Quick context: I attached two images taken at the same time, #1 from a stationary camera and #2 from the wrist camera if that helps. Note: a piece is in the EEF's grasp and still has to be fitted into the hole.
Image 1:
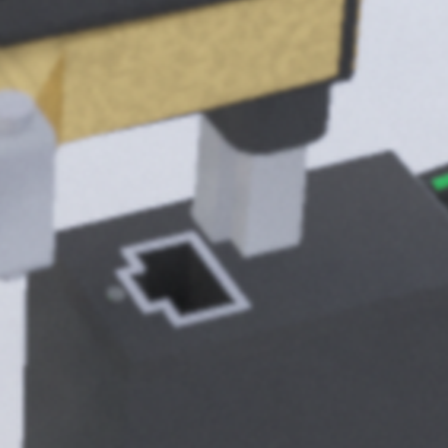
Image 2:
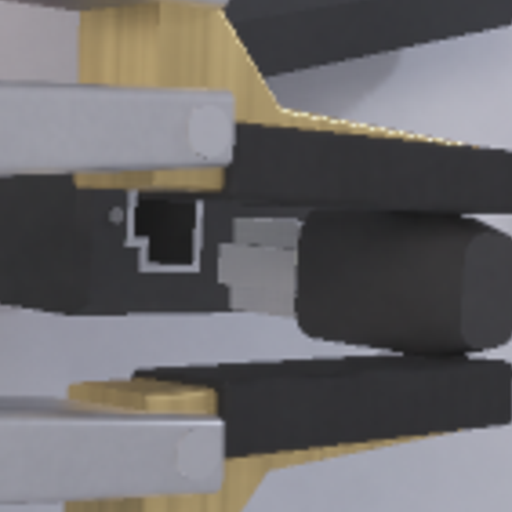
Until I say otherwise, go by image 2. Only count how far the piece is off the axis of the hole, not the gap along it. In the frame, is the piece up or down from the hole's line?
It's down from the line in the frame.
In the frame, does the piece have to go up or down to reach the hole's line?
It has to go up in the frame.
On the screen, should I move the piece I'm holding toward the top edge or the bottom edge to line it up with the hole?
top
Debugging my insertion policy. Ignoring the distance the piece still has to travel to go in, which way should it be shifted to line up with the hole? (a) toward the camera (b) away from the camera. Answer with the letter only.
a
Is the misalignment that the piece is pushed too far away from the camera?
Yes
